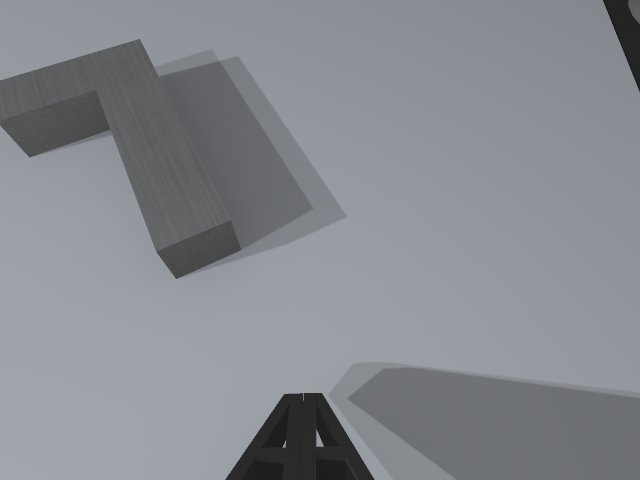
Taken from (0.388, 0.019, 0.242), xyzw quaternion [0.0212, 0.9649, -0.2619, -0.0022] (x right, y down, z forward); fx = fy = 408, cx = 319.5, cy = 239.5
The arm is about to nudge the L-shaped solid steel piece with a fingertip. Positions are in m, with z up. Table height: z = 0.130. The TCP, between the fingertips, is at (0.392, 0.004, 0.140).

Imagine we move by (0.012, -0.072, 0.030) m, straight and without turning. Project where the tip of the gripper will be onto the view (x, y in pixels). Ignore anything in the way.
(247, 92)

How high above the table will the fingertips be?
0.040 m

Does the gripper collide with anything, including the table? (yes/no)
no

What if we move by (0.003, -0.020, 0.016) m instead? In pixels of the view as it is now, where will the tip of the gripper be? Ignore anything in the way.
(287, 300)
